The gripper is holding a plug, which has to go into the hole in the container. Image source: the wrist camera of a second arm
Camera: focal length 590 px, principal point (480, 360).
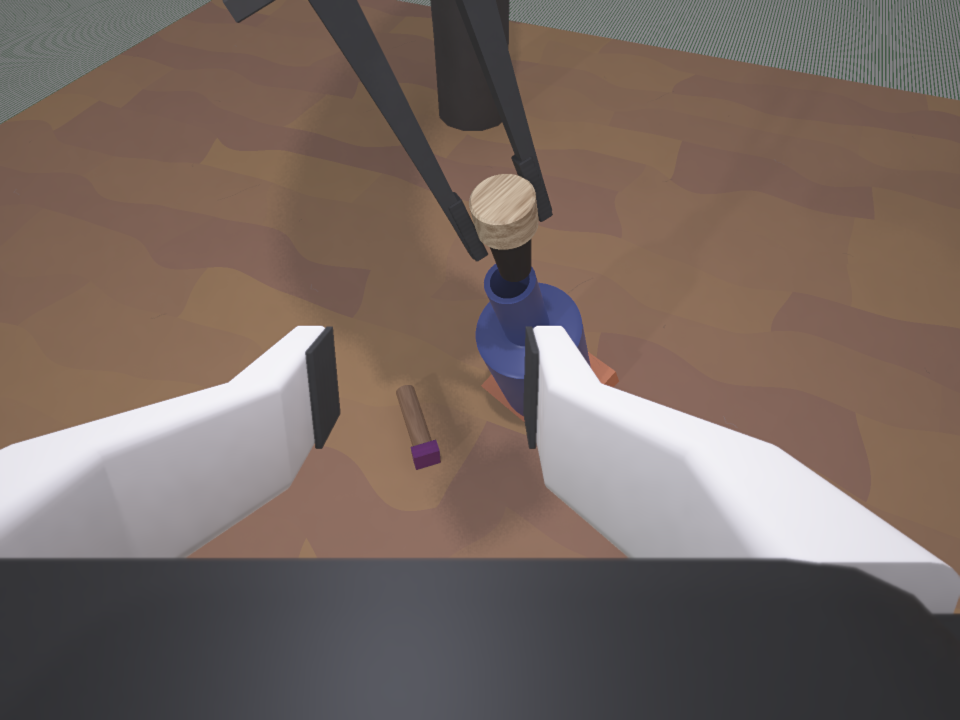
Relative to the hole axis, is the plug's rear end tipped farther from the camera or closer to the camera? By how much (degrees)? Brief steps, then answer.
Tip at (515, 268)
30 mm back along its center line: (506, 223)
If it were straight, that would be at (501, 227)
The difference has a component of 2.7 px farther from the camera
At about 2.03 px/mm, that's 2.7 / 2.03 = 1.3 mm
Its rear end leans asin(1.3 / 30) = 2° that way, so its tip points closer to the camera
Answer: farther, 2°
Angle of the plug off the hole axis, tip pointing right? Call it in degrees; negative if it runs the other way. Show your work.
Tip at (515, 268)
30 mm back along its center line: (506, 223)
If it were straight, that would be at (501, 227)
The difference has a component of 6.9 px right
At about 2.56 px/mm, that's 6.9 / 2.56 = 2.7 mm
Its rear end leans asin(2.7 / 30) = 5° that way, so its tip points left
Answer: -5
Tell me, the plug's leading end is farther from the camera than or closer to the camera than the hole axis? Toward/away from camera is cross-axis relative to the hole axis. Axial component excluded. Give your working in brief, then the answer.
Tip at (515, 268), hole at (509, 280)
Gap along the axis ≈ 9.5 mm
Pushed straight in, it lands at (519, 280)
Its miss has a component of 2.7 px closer to the camera
Scale that way ≈ 1.85 px/mm
Offset = 2.7 / 1.85 = 1.5 mm
Answer: closer
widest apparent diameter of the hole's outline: 41 px
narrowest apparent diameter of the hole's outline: 34 px
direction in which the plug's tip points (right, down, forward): [0.17, 0.47, 0.87]
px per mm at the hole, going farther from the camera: 1.8
